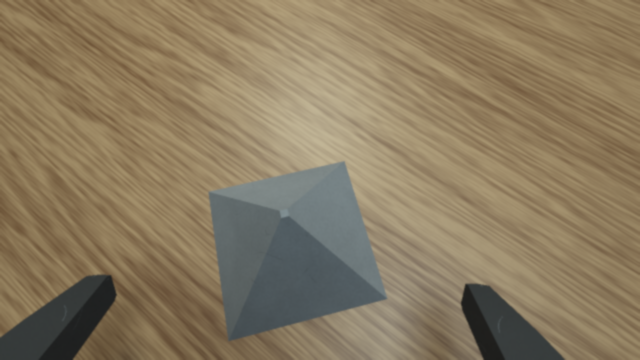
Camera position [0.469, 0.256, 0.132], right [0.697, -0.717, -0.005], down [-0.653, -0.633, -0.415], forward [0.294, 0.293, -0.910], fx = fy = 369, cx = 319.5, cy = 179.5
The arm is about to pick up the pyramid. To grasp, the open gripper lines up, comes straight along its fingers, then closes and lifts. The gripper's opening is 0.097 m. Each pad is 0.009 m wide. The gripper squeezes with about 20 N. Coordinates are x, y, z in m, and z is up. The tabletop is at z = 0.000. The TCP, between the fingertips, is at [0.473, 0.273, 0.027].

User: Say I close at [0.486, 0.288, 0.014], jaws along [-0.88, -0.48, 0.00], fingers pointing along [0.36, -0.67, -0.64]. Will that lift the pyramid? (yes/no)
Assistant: no
